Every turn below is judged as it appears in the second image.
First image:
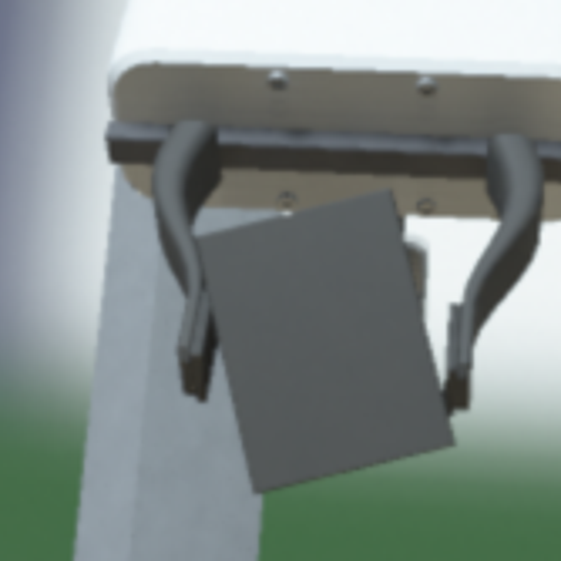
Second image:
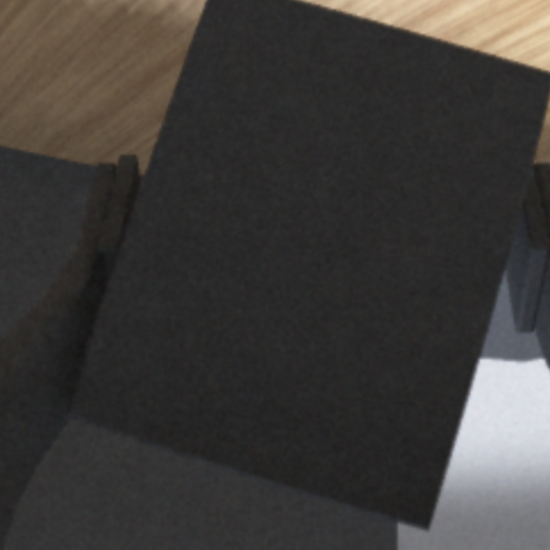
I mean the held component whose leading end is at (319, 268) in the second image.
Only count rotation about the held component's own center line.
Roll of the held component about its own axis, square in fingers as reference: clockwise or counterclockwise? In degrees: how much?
17 degrees clockwise
